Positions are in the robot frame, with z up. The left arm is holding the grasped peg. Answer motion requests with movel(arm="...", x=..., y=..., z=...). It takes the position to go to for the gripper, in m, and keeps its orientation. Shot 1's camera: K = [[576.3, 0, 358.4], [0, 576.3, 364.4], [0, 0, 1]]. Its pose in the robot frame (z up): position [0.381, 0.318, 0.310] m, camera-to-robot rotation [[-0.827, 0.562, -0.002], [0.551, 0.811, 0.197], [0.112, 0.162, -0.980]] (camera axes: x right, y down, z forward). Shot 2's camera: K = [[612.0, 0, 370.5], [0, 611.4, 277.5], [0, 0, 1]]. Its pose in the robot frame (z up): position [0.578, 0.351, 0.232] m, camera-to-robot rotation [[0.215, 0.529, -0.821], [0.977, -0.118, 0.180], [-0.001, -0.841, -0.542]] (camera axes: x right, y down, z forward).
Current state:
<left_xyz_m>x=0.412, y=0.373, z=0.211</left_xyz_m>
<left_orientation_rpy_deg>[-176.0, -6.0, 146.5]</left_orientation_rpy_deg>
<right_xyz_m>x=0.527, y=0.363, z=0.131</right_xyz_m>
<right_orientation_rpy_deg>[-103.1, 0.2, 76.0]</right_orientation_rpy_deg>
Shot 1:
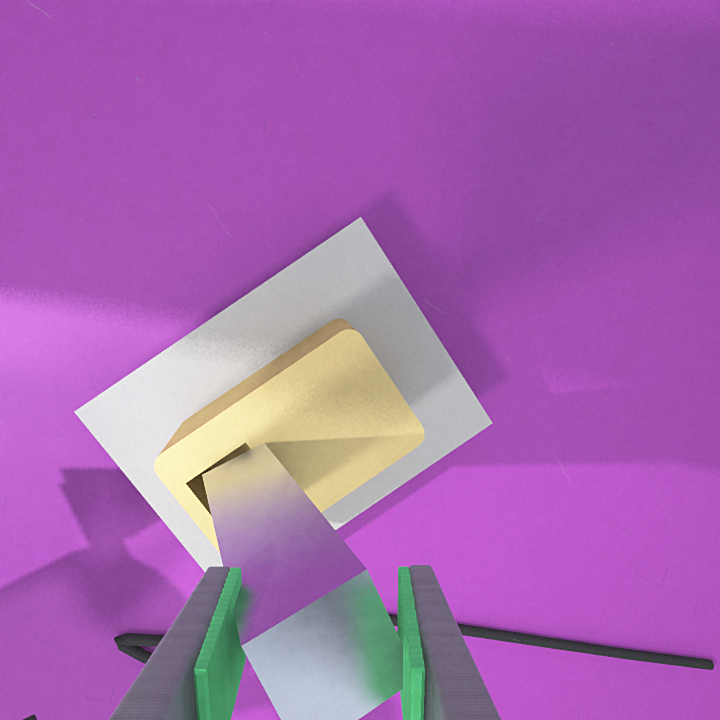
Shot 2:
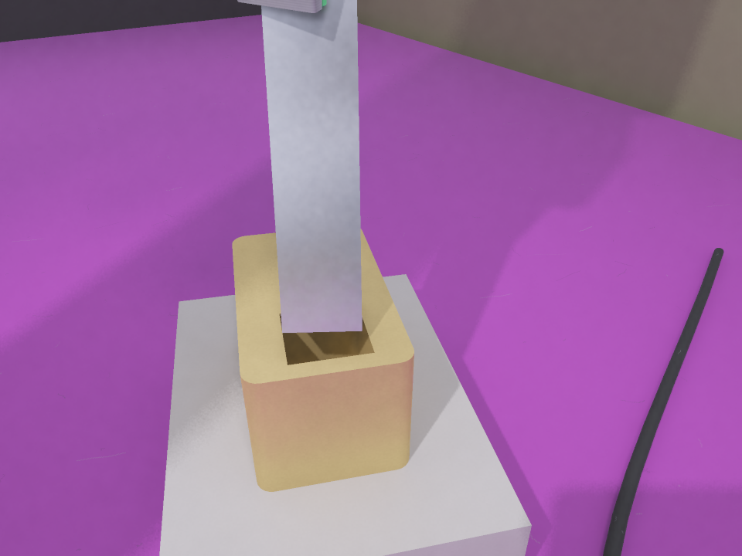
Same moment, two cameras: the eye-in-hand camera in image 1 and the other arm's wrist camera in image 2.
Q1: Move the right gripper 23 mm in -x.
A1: movel(arm="right", x=0.504, y=0.363, z=0.131)
